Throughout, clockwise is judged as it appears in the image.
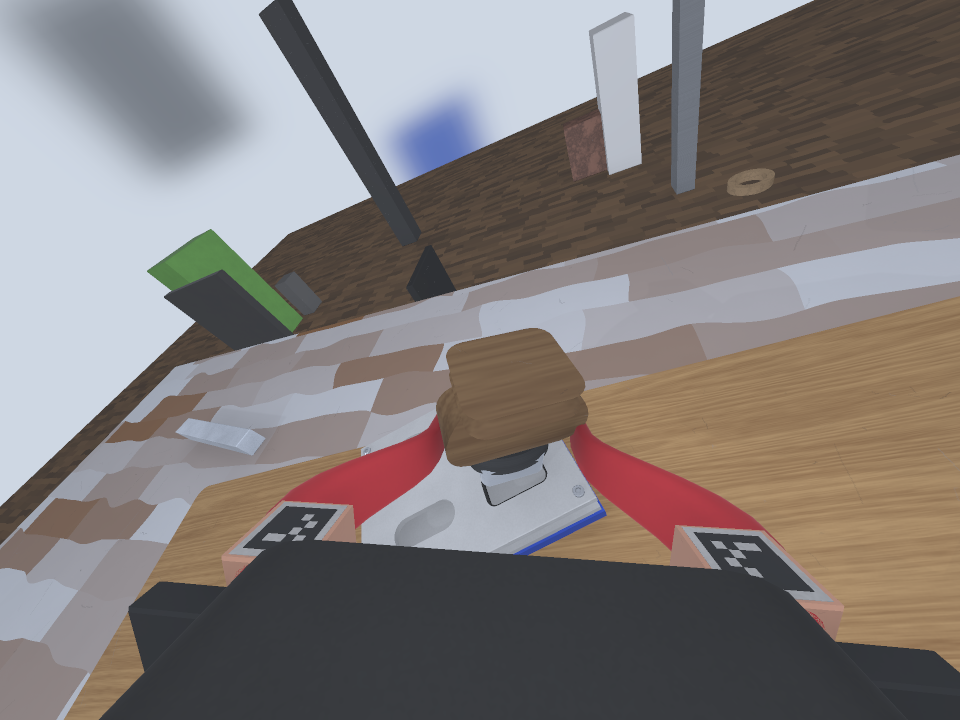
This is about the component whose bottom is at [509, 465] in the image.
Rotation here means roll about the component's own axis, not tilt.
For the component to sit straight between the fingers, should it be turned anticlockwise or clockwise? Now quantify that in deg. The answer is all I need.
clockwise, 20°

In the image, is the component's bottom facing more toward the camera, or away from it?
away

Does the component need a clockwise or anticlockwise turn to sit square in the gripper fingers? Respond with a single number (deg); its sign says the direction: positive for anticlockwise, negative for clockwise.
-20
